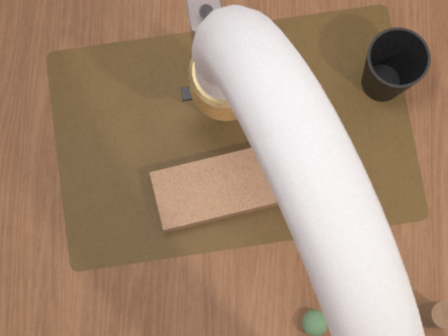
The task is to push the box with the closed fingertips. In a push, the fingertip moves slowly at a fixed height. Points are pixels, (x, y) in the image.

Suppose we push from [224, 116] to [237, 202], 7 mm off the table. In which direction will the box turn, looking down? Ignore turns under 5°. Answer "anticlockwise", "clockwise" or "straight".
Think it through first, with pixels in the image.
In the image, it goes mostly down.
The center of mass is at [216, 188].
The push's line passes right of the center of mass.
Pushing down, right of the center of mass, turns it clockwise.
Answer: clockwise
